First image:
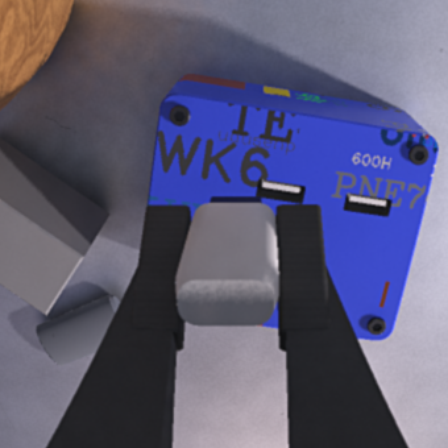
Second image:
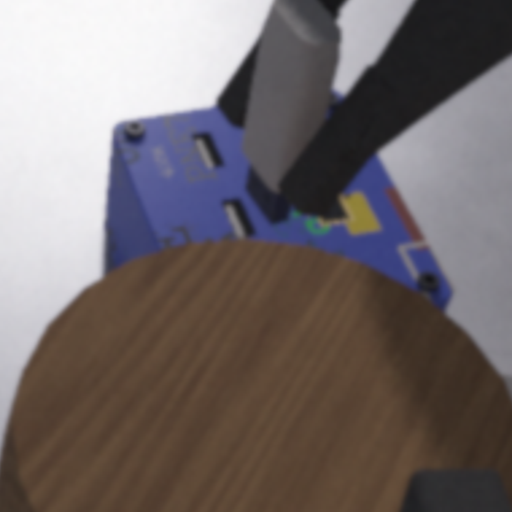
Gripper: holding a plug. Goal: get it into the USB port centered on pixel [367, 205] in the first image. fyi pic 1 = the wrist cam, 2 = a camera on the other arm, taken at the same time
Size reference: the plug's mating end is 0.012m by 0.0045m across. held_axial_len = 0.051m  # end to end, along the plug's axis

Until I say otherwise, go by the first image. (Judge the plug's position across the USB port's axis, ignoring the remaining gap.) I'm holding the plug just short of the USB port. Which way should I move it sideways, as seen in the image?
Right.
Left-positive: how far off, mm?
31.9 mm
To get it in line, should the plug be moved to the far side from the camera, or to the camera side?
To the far side from the camera, 11.9 mm.
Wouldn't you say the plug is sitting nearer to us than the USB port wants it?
Yes
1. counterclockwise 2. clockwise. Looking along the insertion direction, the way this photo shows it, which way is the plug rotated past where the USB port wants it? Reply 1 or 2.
1
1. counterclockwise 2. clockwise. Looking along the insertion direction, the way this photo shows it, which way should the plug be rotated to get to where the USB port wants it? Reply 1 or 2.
2
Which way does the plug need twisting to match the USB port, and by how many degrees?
Clockwise, 10°
